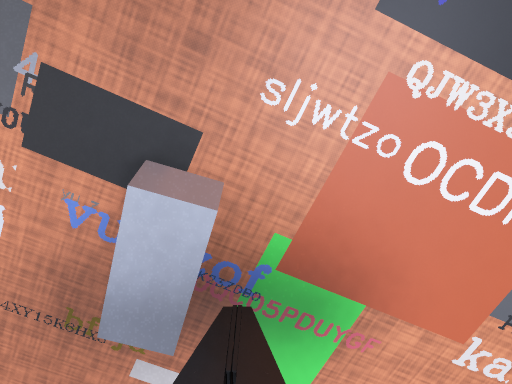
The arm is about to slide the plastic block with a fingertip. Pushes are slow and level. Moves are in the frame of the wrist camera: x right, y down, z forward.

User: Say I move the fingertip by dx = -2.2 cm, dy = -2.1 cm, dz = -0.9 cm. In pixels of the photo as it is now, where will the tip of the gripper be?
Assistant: (170, 258)

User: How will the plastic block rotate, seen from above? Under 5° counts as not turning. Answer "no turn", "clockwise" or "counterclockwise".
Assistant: no turn

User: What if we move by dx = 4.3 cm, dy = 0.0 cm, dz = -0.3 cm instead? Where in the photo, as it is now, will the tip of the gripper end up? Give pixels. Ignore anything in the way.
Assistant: (362, 317)

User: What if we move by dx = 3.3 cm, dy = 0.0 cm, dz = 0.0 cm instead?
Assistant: (332, 314)
